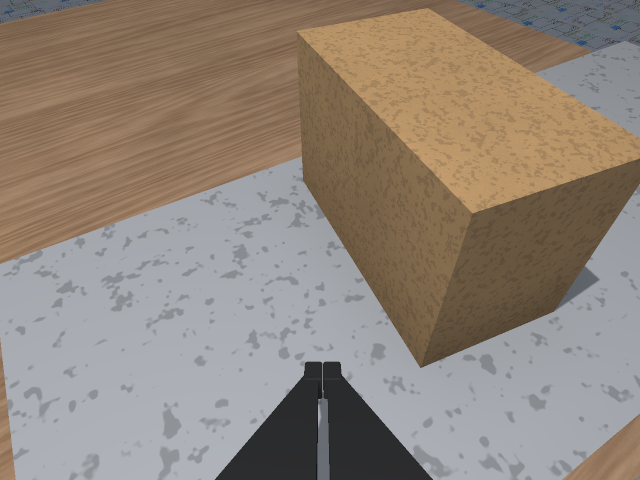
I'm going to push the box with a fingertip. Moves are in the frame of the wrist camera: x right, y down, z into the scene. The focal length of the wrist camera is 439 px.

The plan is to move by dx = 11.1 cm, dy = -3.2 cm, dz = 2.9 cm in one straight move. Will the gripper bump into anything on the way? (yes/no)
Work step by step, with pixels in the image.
Path of the gripper's tip: (322, 370) to (586, 275)
Height above the table: 3.2 cm to 3.2 cm
After 4.3 cm, a finger hits the box at (435, 324).
Answer: yes
